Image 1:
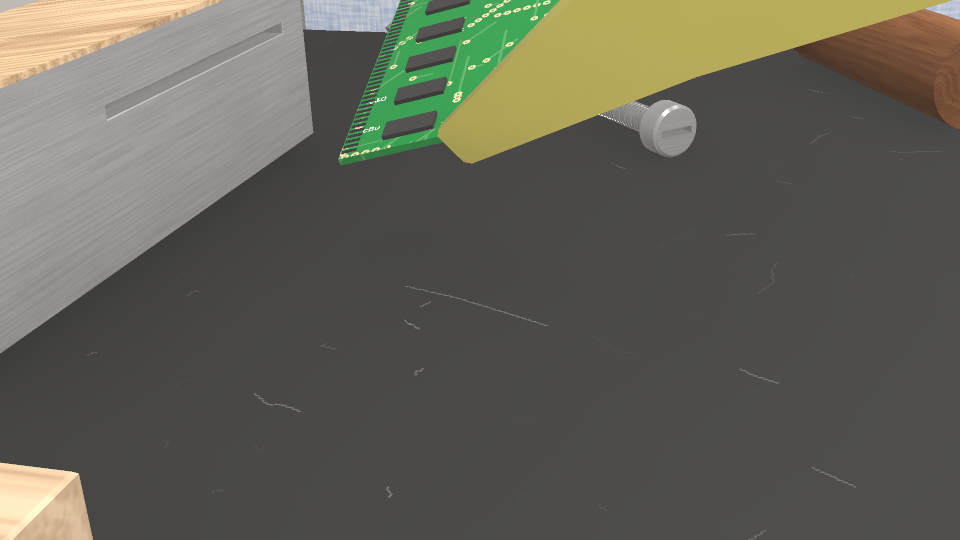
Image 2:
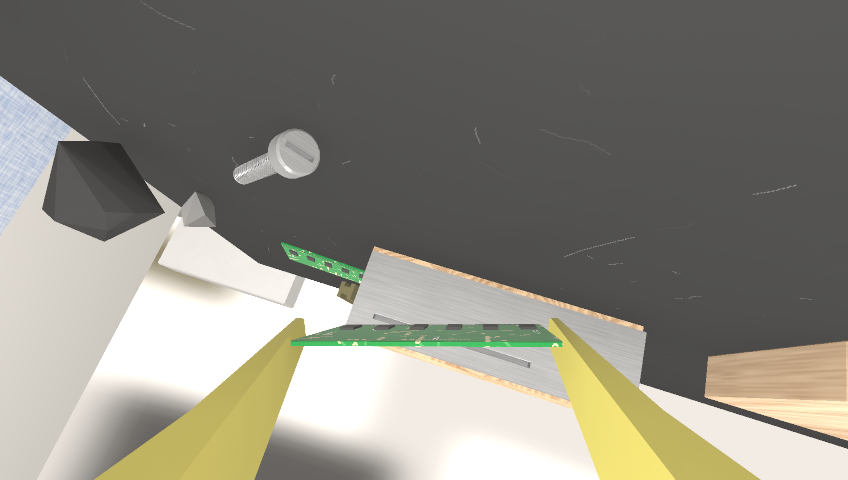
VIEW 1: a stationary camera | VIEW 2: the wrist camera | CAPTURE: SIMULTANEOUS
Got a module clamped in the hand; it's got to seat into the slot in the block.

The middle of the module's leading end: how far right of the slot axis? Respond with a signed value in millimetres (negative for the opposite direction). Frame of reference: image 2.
-7.1
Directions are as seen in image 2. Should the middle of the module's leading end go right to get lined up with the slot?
yes
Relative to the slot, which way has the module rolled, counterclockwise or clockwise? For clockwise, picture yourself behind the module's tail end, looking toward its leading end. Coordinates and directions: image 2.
counterclockwise
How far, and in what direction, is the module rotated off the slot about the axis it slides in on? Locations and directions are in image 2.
17 degrees counterclockwise
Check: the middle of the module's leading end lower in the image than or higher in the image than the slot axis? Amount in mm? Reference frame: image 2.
higher, 2.0 mm
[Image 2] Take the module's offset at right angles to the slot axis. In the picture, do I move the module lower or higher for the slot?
Move it lower in the picture.
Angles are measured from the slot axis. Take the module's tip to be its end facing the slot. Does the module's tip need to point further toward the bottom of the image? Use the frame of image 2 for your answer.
Yes
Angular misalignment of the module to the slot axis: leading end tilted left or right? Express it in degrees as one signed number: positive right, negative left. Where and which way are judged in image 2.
8
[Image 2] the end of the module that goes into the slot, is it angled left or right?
right
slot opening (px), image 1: [206, 64]
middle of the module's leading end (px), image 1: [377, 62]
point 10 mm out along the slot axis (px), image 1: [242, 66]
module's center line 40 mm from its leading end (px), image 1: [534, 22]
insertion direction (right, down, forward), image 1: [-0.96, -0.08, 0.28]
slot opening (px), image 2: [450, 339]
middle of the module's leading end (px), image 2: [439, 326]
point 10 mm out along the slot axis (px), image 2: [451, 338]
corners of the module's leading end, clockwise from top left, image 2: [349, 324], [534, 324], [535, 327], [349, 328]
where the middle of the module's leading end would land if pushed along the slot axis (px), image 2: [436, 336]
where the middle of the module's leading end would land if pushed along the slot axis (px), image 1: [220, 57]
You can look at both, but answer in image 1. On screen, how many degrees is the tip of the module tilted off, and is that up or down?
15°, down
